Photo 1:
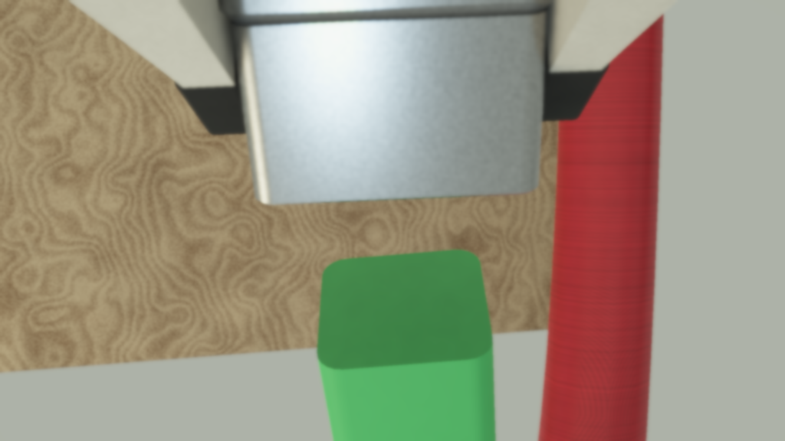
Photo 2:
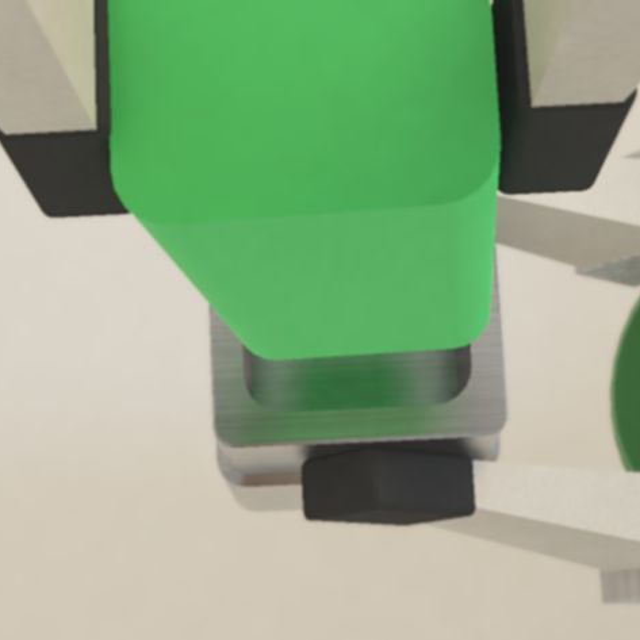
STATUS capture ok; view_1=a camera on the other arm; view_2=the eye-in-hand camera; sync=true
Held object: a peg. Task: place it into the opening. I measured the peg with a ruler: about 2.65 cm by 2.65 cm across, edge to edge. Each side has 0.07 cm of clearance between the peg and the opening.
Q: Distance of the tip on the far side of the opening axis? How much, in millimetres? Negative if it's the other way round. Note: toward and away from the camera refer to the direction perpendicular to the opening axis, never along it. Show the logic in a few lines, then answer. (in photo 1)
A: Photo 1: tip at (402, 305), opening at (394, 139)
Photo 2: tip at (358, 229), opening at (353, 297)
Let g be the gap along the axis, d the offset away from photo 1's camera, and s the offset to the right in photo 1
s ≈ 0.2 mm
In photo 1 it looks 26.2 mm out along the axis: 0.9 g - 0.43 d = 26.2
In photo 2 it looks 0.3 mm across the axis (right is positive): -1.0 d + 0.08 s = 0.3
Solving: g = 29.0 mm, d = -0.3 mm
So: -0.3
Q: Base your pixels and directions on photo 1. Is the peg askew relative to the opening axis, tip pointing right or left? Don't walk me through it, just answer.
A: Left
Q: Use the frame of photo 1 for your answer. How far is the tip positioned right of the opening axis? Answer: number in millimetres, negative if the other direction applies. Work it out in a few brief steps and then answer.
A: Tip at (402, 305), opening at (394, 139)
Gap along the axis ≈ 28.8 mm
Pushed straight in, it lands at (395, 140)
Its miss has a component of 1.6 px right
Scale that way ≈ 7.05 px/mm
Offset = 1.6 / 7.05 = 0.2 mm
So: 0.2
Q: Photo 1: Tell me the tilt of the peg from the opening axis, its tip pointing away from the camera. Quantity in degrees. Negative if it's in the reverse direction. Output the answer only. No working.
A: -5
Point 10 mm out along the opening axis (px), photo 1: (396, 200)
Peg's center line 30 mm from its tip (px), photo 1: (416, 432)
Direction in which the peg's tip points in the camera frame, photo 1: [-0.09, -0.81, -0.58]
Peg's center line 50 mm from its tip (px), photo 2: (307, 64)
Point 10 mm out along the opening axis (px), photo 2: (354, 275)
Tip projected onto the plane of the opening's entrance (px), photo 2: (355, 299)
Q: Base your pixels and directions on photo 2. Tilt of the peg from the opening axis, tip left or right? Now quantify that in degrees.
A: Right, 5 deg
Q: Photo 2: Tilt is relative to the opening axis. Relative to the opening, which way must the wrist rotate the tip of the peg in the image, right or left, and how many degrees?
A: Left, 5 degrees
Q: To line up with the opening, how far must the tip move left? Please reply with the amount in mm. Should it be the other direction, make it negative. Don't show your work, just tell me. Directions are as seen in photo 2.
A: 0.2
